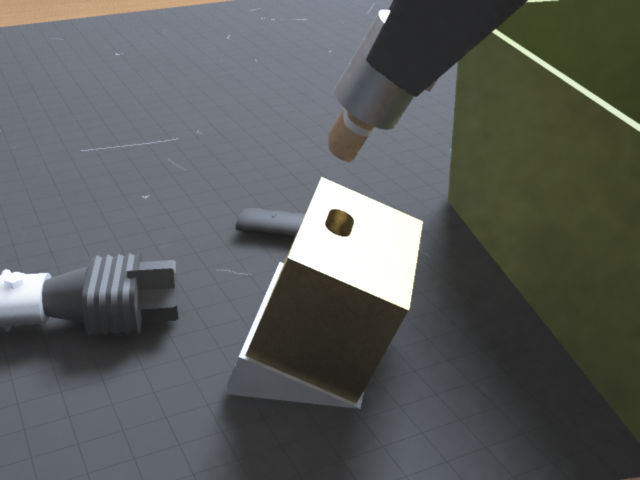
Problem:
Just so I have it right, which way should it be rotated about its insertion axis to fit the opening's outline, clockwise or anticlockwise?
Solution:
Clockwise

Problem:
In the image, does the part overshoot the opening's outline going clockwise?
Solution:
No.

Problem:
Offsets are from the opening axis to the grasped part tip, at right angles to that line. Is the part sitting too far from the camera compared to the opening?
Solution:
No

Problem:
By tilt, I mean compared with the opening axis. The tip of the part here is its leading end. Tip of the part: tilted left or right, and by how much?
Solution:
Left by 7°

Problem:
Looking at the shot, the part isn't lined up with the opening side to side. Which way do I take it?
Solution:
Right

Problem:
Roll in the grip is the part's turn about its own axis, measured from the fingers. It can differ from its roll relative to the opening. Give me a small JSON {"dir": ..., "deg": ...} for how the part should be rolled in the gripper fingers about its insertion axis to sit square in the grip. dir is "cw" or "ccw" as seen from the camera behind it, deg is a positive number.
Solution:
{"dir": "cw", "deg": 10}

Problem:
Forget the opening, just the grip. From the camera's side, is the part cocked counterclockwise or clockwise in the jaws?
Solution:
counterclockwise
